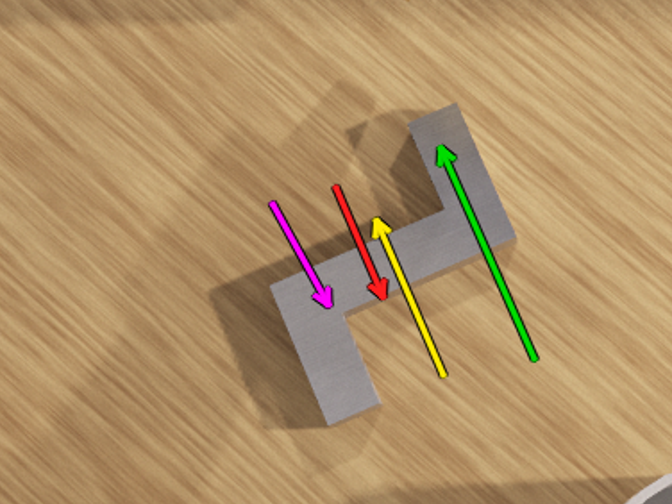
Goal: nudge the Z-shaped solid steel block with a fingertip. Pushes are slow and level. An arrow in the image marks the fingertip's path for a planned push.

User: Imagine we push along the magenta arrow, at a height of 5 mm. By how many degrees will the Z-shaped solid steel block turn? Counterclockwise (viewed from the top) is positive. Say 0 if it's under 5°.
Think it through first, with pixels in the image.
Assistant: The push goes from (272, 203) to (328, 305).
In the image, it goes mostly down.
The center of mass is at (395, 264).
The push's line passes left of the center of mass.
Pushing down, left of the center of mass, turns it counterclockwise.
Answer: 21
